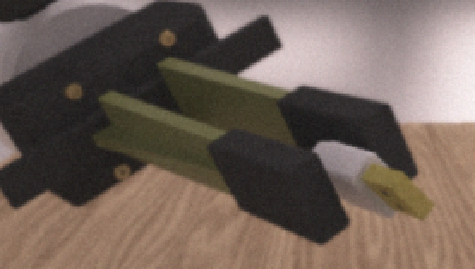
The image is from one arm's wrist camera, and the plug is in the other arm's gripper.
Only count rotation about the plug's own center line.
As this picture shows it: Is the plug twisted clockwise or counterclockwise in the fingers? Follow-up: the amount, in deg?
Counterclockwise, 20°
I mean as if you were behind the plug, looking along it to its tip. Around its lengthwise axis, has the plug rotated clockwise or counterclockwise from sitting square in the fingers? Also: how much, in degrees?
Clockwise, 20°
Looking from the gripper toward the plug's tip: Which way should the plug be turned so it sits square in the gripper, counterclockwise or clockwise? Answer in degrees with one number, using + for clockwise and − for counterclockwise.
-20
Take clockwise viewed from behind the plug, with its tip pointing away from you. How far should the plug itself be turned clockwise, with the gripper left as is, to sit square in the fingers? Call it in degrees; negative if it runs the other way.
-20
